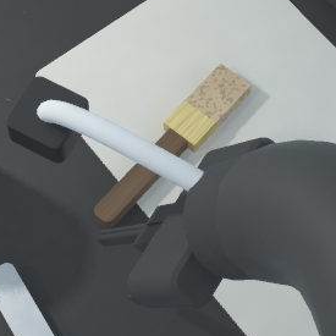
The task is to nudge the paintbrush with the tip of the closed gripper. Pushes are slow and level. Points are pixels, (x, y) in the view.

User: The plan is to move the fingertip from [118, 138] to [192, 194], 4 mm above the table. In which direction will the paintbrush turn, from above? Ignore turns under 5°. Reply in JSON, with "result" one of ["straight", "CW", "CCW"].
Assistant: {"result": "CCW"}
